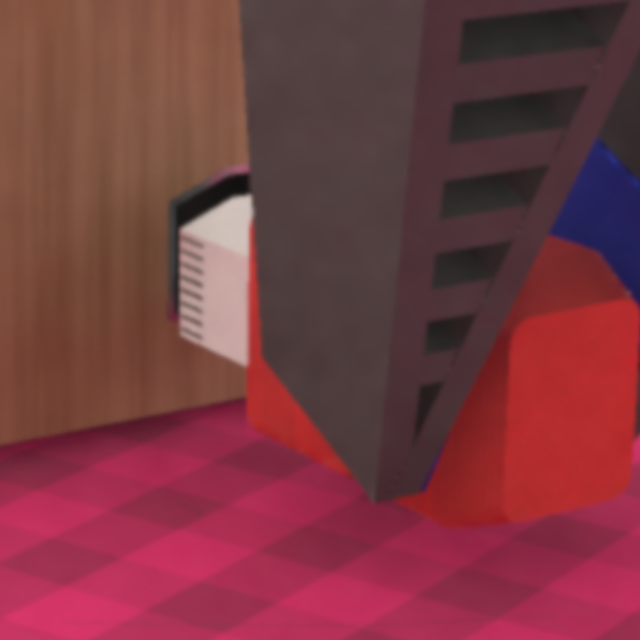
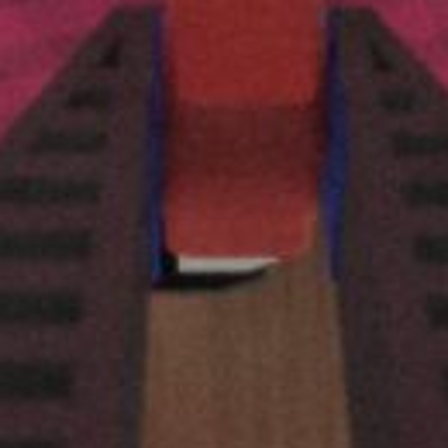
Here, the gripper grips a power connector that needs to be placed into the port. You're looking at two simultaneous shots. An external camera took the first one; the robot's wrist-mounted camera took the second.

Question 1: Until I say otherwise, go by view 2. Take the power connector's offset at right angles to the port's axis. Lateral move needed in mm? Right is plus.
-3.8 mm
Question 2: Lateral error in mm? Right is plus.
3.8 mm
